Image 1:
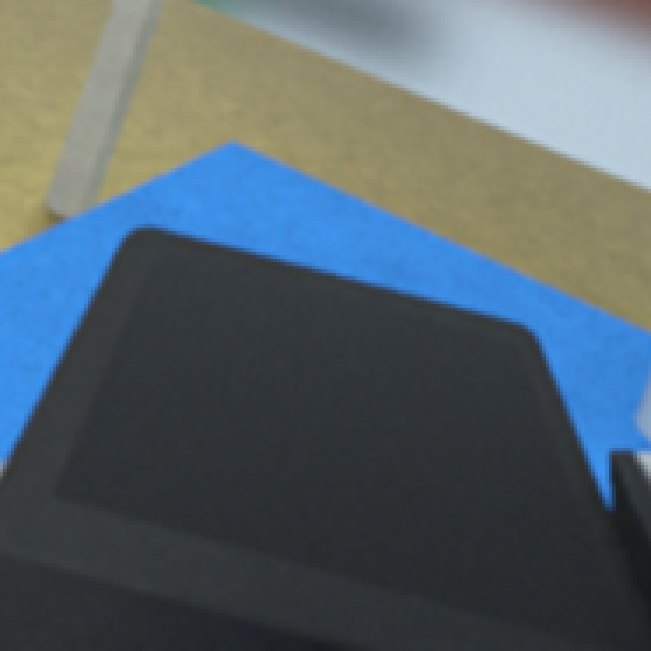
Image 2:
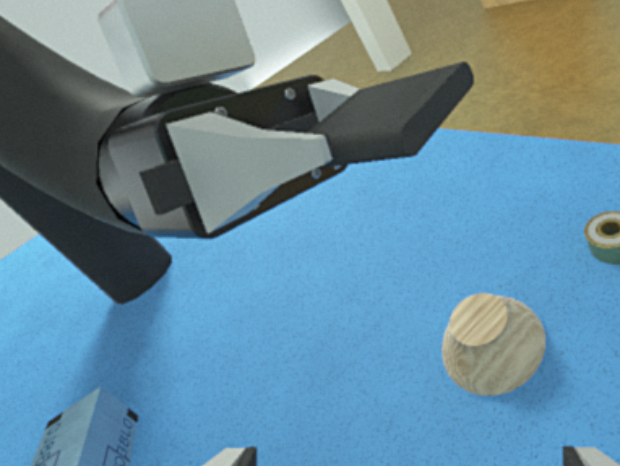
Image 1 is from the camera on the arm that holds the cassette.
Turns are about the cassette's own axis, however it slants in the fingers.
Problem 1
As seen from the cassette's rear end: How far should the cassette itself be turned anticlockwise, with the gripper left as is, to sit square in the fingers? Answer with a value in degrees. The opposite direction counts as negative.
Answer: 15

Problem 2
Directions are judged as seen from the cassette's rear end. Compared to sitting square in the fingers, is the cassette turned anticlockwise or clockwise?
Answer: clockwise

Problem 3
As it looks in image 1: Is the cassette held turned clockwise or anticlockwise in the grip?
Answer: clockwise

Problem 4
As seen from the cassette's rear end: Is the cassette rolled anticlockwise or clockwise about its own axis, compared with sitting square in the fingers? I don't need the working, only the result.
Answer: clockwise

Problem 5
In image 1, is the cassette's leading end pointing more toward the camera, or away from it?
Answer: away

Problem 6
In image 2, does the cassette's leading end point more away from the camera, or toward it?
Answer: toward
